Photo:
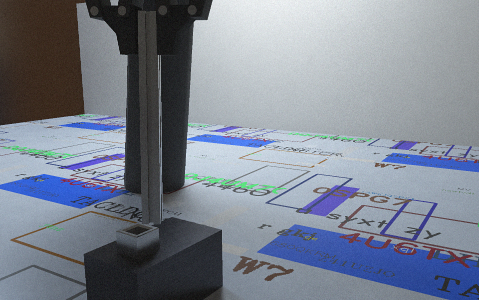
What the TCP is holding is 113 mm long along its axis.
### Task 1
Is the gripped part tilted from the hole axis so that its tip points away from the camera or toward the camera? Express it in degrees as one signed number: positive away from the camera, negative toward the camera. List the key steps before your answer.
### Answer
If it were straight, the gripped part would be seen about 70° from end-on
It's seen about 72° from end-on
Its back end leans 72 - 70 = 2° away from the camera, so its tip points toward the camera
Answer: -2
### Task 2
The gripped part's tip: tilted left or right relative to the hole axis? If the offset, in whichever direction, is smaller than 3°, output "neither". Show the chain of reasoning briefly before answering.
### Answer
Tip at [152, 221]
50 mm back along its center line: [151, 132]
If it were straight, that would be at [148, 132]
The difference has a component of 2.9 px right
At about 1.89 px/mm, that's 2.9 / 1.89 = 1.5 mm
Its back end leans asin(1.5 / 50) = 2° that way, so its tip points left
Answer: neither
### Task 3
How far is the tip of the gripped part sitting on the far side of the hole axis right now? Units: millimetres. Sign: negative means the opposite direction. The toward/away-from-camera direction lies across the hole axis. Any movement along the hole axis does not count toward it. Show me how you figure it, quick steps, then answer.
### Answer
Tip at [152, 221], hole at [137, 229]
Gap along the axis ≈ 7.4 mm
Pushed straight in, it lands at [153, 233]
Its miss has a component of 6.0 px toward the camera
Scale that way ≈ 0.64 px/mm
Offset = 6.0 / 0.64 = 9.4 mm
Answer: -9.4
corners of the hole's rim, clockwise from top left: [124, 230], [137, 224], [150, 228], [137, 234]
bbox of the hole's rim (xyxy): [124, 224, 150, 234]
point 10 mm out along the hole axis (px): [136, 212]
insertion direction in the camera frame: [0.01, 0.98, 0.20]
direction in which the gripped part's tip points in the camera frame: [-0.02, 0.99, 0.16]
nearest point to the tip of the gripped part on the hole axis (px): [136, 216]
